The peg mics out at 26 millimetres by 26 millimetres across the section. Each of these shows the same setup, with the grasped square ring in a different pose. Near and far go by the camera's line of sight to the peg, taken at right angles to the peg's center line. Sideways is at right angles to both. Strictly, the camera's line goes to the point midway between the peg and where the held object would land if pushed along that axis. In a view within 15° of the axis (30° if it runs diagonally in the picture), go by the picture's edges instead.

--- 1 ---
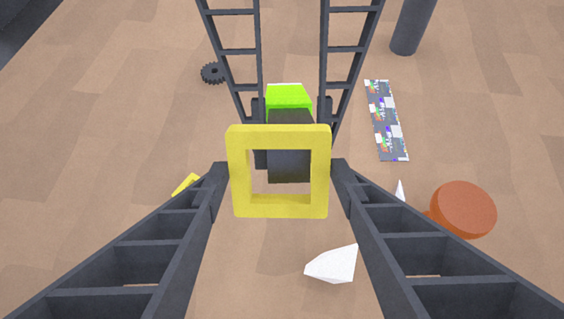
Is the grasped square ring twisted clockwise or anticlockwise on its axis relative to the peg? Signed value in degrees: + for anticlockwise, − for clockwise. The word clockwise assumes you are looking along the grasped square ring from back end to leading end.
0
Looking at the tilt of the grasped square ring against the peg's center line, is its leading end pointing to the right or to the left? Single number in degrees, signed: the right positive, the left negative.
5
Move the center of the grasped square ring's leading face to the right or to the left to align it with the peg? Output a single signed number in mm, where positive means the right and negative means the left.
6.5
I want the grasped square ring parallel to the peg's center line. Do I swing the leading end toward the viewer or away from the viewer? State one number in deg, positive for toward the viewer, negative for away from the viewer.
-6
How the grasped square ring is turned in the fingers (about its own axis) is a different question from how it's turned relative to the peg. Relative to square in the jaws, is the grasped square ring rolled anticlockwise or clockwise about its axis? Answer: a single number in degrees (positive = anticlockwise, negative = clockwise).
0
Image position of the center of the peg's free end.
(293, 159)
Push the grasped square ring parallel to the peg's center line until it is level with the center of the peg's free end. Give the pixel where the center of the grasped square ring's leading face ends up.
(279, 158)
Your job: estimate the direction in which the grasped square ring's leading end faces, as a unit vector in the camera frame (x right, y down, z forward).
[0.06, -0.46, 0.89]

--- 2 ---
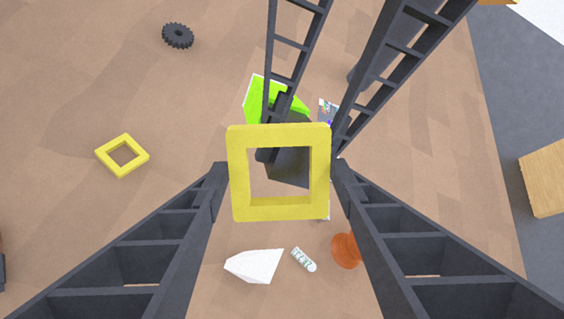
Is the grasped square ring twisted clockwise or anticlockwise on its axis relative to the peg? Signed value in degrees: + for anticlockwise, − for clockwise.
22
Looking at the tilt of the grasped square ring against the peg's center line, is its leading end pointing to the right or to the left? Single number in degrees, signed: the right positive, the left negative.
6
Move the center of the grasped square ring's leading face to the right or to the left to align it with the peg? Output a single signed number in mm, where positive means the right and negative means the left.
10.7
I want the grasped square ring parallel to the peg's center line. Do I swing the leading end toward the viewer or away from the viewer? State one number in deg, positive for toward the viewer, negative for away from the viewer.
6
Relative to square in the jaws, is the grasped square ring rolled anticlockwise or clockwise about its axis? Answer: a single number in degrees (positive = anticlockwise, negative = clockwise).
0
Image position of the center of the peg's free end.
(301, 162)
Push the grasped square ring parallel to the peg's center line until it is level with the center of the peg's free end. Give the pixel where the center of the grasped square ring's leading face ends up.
(275, 159)
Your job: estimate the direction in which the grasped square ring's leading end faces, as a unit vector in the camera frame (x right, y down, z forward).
[-0.04, -0.36, 0.93]

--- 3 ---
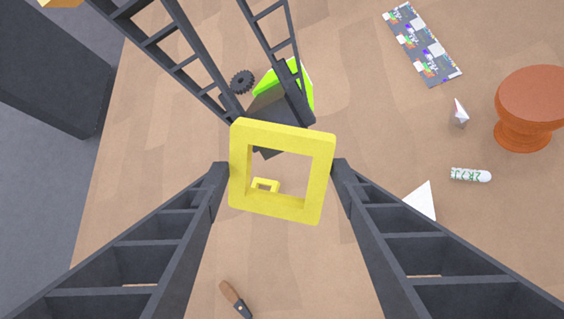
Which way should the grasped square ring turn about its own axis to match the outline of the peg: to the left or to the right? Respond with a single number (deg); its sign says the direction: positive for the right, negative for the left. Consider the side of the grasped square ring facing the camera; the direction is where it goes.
-36
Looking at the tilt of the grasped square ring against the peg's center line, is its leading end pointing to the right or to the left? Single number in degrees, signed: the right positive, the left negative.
6
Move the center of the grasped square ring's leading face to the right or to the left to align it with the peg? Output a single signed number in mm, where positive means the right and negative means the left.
-7.5
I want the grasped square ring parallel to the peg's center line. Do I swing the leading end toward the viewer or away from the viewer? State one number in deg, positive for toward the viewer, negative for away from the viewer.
-6
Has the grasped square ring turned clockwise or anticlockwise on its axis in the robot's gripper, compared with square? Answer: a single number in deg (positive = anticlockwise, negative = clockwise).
-7
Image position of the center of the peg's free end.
(274, 130)
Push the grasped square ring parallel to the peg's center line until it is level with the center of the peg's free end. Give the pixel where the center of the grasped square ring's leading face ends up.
(284, 147)
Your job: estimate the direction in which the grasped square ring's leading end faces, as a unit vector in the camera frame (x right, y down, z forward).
[0.20, -0.47, 0.86]

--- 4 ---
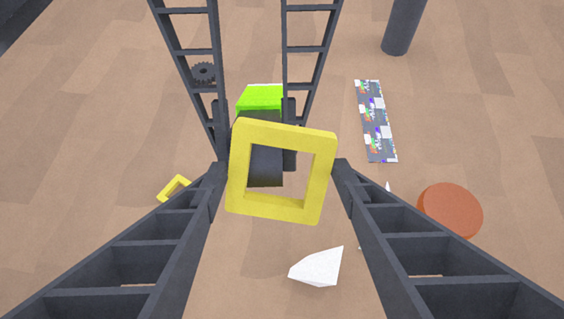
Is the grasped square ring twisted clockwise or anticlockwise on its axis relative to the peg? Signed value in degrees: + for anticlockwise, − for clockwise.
-10
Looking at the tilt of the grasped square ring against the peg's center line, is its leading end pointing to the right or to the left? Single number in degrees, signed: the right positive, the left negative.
3
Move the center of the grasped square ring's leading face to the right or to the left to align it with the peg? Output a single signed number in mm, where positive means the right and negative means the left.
-11.2
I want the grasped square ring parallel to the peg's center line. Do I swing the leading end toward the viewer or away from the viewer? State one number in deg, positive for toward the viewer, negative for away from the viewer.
-3
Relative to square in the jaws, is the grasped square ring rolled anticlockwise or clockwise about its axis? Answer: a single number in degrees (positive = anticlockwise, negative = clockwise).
-10
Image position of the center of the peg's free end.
(255, 163)
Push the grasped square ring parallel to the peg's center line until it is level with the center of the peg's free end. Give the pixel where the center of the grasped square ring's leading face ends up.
(278, 162)
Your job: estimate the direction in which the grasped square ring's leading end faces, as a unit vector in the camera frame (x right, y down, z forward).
[0.05, -0.40, 0.91]

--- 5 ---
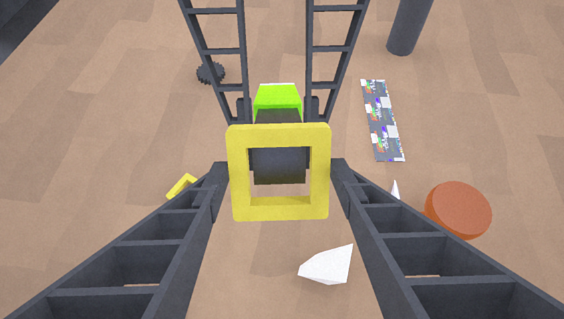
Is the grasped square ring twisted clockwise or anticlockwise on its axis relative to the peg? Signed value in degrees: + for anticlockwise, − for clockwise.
0
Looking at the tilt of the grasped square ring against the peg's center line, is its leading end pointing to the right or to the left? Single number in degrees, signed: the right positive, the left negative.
0
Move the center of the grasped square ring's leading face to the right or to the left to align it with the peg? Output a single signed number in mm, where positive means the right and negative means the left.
0.0
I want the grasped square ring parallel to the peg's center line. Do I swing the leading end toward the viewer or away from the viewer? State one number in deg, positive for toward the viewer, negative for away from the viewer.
0
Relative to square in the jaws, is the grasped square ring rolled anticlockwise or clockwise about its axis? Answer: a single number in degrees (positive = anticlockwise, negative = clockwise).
0
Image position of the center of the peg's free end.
(279, 160)
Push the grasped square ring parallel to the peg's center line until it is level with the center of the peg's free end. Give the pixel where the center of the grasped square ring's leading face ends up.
(279, 160)
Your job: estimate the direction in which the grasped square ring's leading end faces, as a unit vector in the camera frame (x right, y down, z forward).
[-0.02, -0.36, 0.93]

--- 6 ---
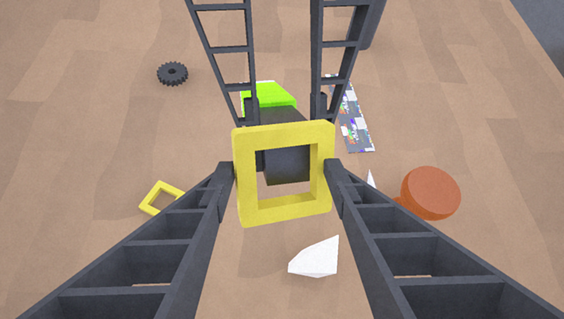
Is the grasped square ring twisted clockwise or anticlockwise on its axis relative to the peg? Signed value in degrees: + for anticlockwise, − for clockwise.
-1
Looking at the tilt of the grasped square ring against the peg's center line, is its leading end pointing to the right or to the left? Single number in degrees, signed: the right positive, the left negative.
-7
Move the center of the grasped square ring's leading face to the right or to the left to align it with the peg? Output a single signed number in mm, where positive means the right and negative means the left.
6.5
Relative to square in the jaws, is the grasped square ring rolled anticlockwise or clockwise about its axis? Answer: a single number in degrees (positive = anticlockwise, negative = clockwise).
0
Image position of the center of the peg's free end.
(292, 158)
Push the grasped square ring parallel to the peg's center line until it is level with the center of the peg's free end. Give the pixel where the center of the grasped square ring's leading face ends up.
(278, 162)
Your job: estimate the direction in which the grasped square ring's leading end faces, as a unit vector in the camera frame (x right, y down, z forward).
[-0.30, -0.35, 0.89]

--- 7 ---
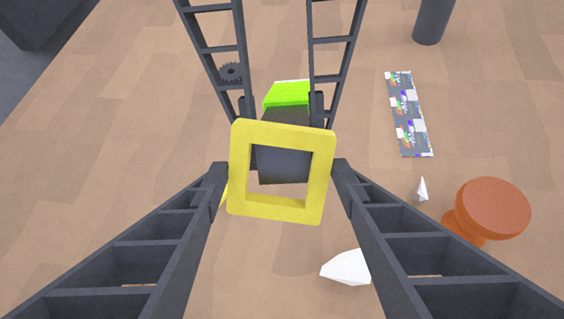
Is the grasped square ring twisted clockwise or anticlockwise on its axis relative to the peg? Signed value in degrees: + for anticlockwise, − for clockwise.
-12
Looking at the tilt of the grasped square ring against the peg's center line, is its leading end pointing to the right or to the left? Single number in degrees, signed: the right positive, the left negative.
0
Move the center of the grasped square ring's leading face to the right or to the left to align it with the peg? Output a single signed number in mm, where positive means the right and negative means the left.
1.1
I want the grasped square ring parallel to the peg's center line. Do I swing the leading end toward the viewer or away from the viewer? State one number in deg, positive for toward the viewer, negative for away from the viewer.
0
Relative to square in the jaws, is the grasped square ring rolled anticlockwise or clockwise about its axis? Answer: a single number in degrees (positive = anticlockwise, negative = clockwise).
-8
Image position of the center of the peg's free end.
(283, 159)
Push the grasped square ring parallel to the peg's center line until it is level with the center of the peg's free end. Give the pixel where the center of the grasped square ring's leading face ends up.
(280, 163)
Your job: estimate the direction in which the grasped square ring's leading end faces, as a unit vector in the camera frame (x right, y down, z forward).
[0.06, -0.37, 0.93]

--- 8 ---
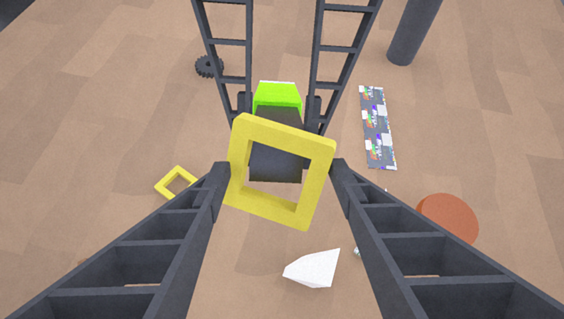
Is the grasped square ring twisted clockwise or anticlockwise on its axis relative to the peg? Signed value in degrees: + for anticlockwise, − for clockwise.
-11
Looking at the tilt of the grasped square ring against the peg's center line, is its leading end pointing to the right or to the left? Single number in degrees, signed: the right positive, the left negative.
14
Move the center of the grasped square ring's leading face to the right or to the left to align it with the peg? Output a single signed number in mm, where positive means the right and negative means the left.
-0.2
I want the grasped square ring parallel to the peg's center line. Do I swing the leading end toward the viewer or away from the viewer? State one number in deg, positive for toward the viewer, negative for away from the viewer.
-2
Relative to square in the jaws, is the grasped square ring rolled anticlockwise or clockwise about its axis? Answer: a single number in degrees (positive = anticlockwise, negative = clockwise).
-15
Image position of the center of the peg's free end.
(276, 157)
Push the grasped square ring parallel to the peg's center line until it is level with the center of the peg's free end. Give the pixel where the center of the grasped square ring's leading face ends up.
(277, 161)
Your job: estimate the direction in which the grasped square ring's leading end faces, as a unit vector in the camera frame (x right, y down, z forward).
[0.23, -0.38, 0.90]
